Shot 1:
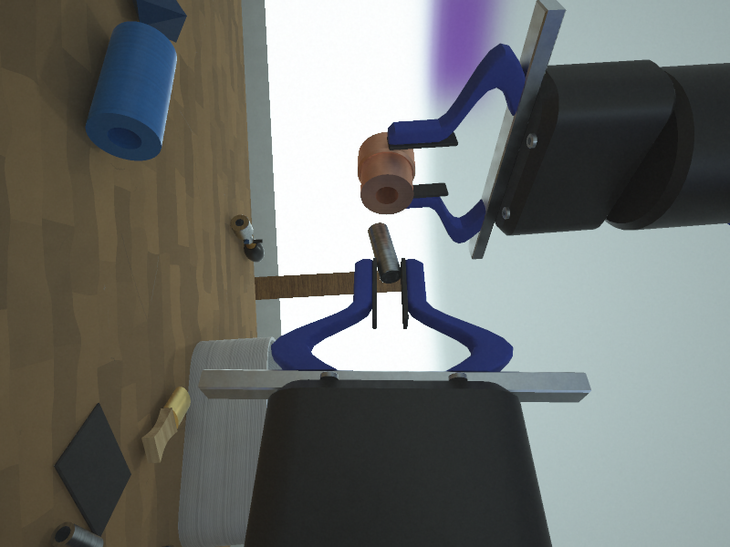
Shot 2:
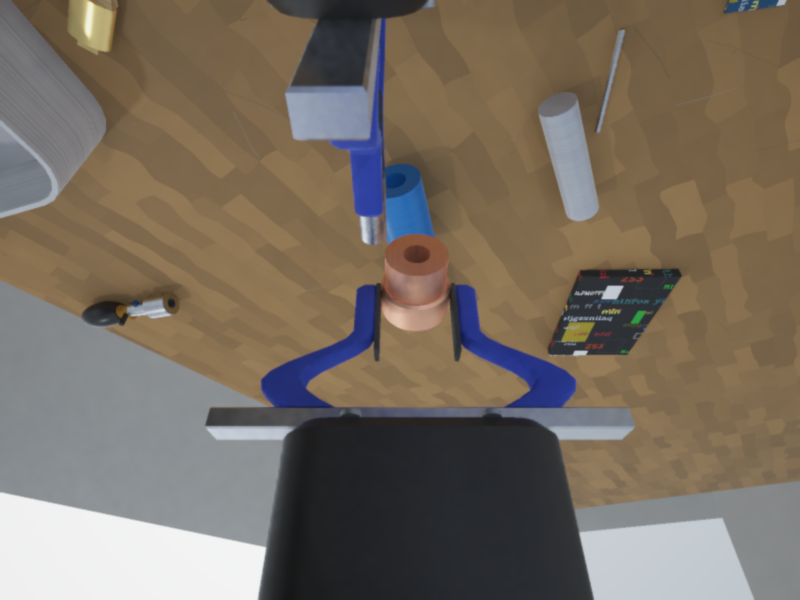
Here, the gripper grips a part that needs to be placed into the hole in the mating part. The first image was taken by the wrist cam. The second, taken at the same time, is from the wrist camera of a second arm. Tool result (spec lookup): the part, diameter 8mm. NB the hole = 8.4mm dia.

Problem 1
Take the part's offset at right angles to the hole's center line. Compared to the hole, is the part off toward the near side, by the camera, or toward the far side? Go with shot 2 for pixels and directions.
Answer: Toward the far side, 3 mm.
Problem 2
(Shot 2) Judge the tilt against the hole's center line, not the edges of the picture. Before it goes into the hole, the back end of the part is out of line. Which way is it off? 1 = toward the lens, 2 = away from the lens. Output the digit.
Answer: 1
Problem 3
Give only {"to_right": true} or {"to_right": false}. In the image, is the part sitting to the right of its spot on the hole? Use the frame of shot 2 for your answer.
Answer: {"to_right": false}
